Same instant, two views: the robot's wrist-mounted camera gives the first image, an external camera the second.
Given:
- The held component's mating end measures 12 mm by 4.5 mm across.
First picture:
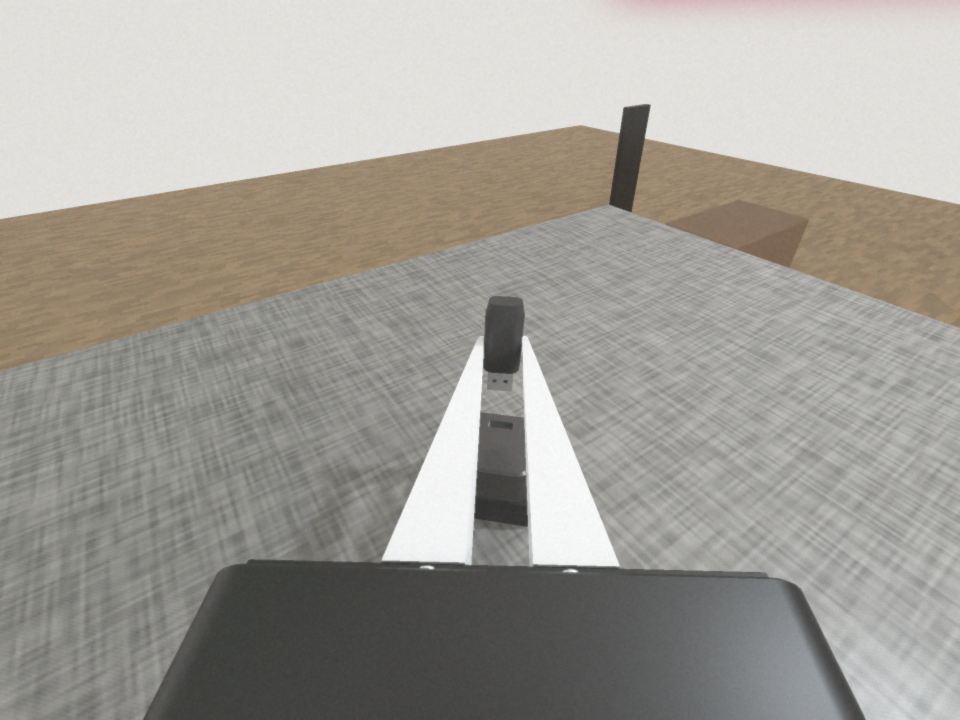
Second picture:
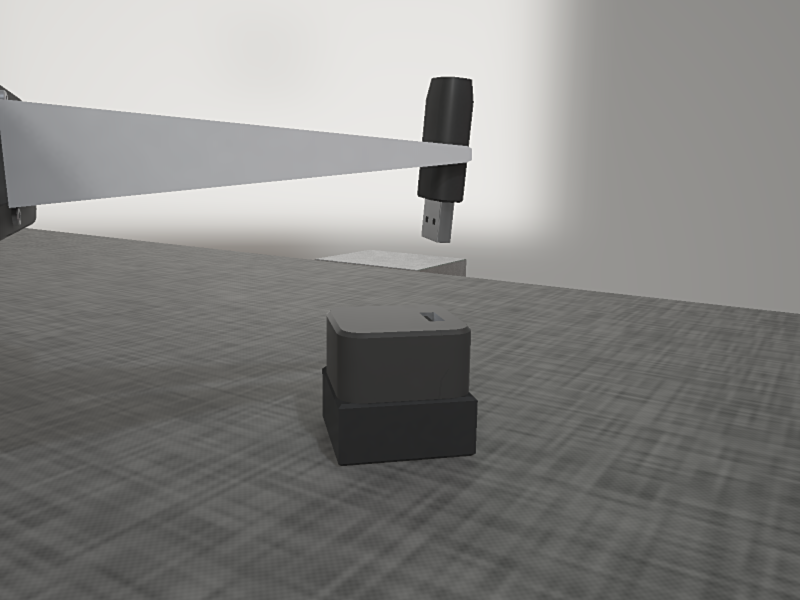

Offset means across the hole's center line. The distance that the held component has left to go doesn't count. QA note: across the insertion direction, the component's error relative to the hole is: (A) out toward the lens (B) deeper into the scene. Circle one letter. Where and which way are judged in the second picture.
B

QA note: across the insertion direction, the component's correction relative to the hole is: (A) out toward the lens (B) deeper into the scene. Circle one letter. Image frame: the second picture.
A

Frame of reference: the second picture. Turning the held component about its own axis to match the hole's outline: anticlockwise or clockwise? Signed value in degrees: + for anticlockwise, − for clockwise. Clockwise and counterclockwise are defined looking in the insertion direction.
-8

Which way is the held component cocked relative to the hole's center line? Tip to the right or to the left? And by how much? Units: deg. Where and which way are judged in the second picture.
Left, 4°

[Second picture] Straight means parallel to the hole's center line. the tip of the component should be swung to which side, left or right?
right

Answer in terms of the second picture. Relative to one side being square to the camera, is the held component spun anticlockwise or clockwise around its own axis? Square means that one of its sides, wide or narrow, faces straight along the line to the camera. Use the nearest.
Anticlockwise
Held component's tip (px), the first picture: (499, 388)
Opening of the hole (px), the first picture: (500, 424)
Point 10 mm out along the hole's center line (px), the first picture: (500, 410)
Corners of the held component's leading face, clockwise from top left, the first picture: (487, 384), (511, 386), (511, 391), (486, 390)
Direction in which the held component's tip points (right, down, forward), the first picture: [-0.04, 0.84, 0.55]
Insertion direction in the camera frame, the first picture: [0.02, 0.80, 0.59]
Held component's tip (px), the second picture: (435, 239)
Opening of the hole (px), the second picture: (431, 316)
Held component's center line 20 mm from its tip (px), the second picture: (442, 172)
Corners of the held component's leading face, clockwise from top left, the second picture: (420, 236), (434, 236), (450, 243), (436, 242)
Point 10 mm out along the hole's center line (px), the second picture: (432, 284)
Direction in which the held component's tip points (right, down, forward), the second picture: [-0.09, 0.97, 0.22]
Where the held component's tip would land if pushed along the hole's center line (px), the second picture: (433, 315)
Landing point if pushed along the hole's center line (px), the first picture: (498, 423)

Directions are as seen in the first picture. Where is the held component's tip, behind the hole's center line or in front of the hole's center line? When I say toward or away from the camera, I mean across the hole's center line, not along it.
Behind

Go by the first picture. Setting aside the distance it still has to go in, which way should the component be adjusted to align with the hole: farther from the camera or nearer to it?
Nearer
